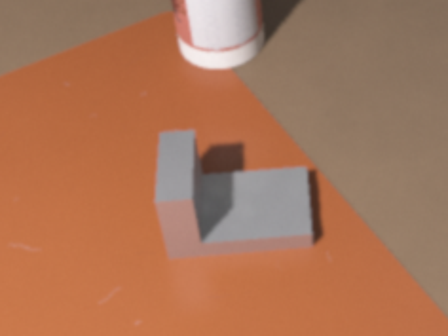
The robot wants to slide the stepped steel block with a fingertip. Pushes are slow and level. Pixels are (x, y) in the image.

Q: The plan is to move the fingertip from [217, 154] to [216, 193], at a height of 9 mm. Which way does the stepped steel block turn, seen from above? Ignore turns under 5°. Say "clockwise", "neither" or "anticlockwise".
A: neither
